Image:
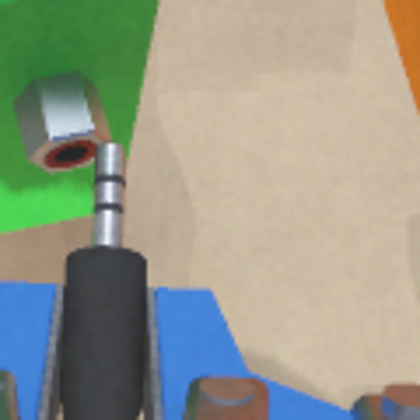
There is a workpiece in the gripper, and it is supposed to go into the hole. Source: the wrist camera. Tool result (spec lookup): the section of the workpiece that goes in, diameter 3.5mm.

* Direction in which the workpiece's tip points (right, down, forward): [0.04, -0.94, 0.33]

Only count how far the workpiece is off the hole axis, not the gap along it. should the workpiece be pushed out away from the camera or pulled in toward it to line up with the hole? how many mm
pushed out away from the camera, 2.5 mm
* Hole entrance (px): [71, 154]
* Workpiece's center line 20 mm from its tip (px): [104, 313]

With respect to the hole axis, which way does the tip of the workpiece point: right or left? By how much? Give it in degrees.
Right, 16°

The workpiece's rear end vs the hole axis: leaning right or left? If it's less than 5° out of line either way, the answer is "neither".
Left

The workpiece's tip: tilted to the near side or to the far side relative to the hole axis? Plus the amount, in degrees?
Far side, 3°

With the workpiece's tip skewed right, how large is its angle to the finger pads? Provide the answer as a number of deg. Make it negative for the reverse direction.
0
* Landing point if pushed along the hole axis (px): [107, 134]
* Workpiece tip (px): [110, 146]
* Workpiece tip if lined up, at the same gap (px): [74, 166]
